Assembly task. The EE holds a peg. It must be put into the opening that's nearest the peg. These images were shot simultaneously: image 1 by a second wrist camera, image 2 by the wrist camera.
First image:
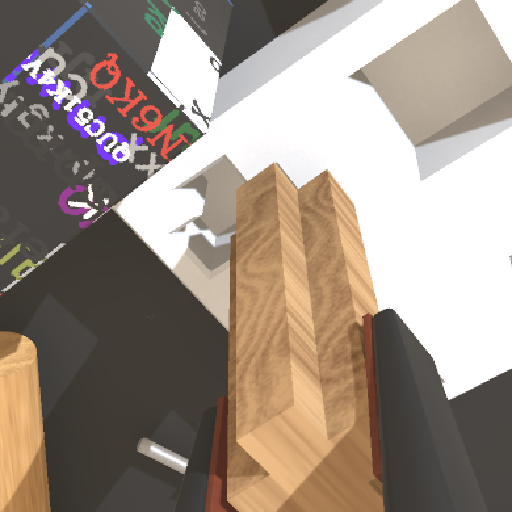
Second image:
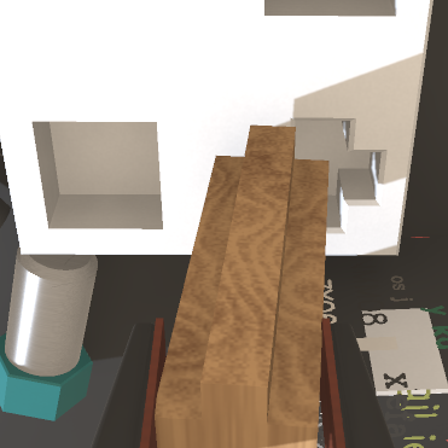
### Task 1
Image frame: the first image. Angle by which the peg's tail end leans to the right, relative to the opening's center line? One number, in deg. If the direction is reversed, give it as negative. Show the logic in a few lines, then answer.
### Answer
Tip at (291, 220)
50 mm back along its center line: (307, 367)
If it were straight, that would be at (286, 387)
The difference has a component of 19.2 px to the right
At about 6.65 px/mm, that's 19.2 / 6.65 = 2.9 mm
Its tail end leans asin(2.9 / 50) = 3° that way, so its tip points to the left
Answer: 3
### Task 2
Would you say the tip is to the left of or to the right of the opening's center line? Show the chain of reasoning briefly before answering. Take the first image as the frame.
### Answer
Tip at (291, 220), opening at (241, 223)
Gap along the axis ≈ 5.0 mm
Pushed straight in, it lands at (292, 207)
Its miss has a component of 49.2 px to the right
Scale that way ≈ 5.09 px/mm
Offset = 49.2 / 5.09 = 9.7 mm
Answer: right
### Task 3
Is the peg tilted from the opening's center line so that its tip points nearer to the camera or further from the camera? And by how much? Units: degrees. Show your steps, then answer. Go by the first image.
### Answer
Tip at (291, 220)
50 mm back along its center line: (307, 367)
If it were straight, that would be at (286, 387)
The difference has a component of 20.1 px nearer to the camera
At about 5.18 px/mm, that's 20.1 / 5.18 = 3.9 mm
Its tail end leans asin(3.9 / 50) = 4° that way, so its tip points further from the camera
Answer: 4 degrees further
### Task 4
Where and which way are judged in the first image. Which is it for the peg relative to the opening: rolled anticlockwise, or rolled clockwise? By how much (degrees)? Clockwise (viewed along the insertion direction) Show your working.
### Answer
Across its tip, its midline runs from (244, 253) to (340, 186)
Matched to the opening, that would run from (244, 252) to (340, 186)
So it's rolled about 0°
Answer: 0 degrees
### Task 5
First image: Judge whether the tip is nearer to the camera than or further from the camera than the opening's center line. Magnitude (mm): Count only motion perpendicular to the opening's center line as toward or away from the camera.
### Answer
4.5 mm nearer
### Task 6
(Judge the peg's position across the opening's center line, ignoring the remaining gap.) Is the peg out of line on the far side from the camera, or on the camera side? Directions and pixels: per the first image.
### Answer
On the camera side, 4.5 mm.
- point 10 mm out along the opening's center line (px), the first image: (238, 250)
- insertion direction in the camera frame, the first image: [0.00, -0.63, 0.77]
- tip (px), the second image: (271, 177)
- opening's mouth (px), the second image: (319, 178)
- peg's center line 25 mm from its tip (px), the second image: (262, 245)
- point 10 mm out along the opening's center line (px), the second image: (322, 202)
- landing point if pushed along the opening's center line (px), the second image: (271, 165)
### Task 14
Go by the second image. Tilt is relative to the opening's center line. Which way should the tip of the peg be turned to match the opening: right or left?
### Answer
Left
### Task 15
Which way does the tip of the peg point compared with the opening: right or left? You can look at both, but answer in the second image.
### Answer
Right
